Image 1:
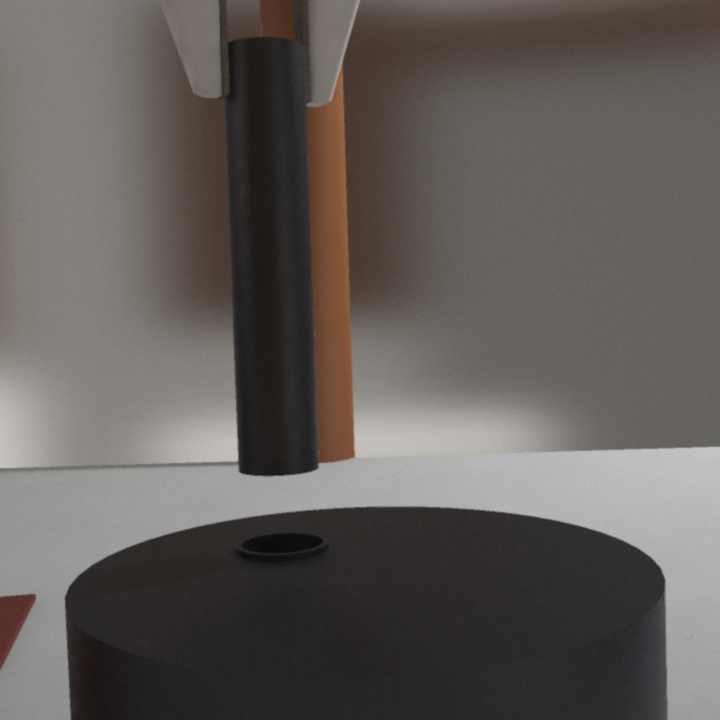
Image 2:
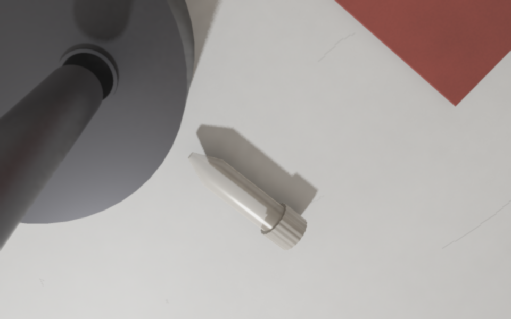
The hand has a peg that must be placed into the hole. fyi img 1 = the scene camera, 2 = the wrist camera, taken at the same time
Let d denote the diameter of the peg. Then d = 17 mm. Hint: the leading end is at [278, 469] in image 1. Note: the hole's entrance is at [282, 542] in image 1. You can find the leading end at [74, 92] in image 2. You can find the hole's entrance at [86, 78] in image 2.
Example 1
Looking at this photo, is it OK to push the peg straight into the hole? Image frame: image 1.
Yes. It's lined up and straight, so guide it straight in.
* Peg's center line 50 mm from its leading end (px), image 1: [270, 232]
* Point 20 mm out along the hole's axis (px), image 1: [278, 450]
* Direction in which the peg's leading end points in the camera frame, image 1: [0.03, 1.00, 0.06]
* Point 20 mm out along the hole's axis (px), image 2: [71, 96]
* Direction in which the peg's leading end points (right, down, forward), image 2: [-0.04, -0.40, 0.92]
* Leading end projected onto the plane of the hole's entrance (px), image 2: [86, 78]
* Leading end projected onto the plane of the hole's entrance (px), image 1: [281, 543]
